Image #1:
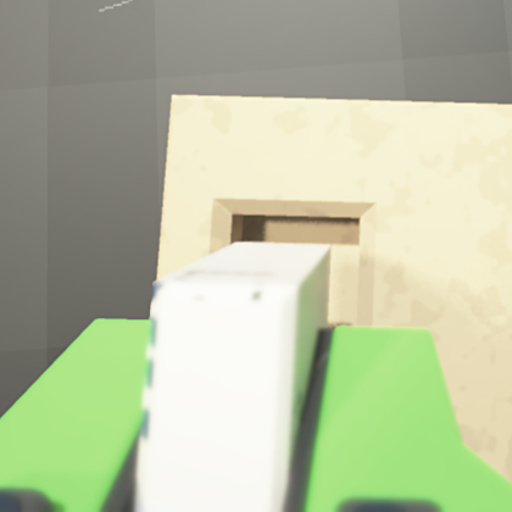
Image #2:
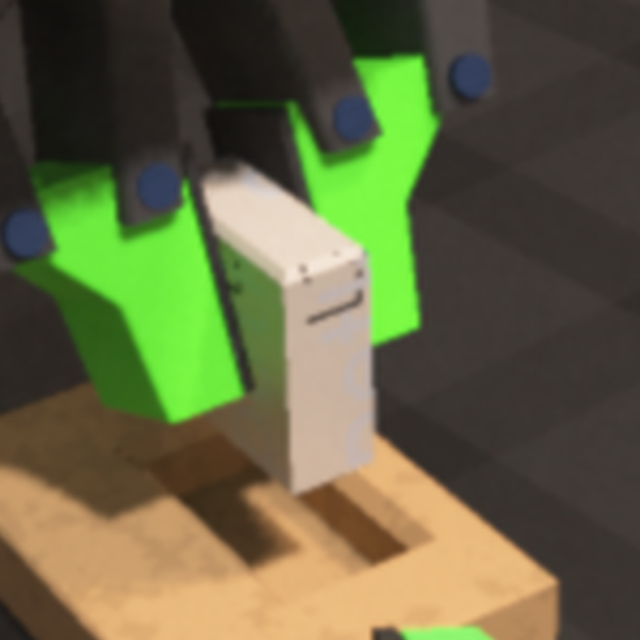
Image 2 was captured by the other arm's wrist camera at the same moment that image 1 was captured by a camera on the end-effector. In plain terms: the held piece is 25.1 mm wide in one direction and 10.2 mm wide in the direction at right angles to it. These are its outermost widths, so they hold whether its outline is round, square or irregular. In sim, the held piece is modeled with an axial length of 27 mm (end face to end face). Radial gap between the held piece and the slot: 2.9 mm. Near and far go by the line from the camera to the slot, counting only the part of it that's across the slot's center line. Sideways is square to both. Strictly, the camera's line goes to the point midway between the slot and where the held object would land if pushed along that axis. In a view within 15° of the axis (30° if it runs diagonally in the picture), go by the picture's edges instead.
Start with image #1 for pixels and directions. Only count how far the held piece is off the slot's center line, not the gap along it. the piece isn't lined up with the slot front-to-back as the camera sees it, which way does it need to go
back, away from the camera
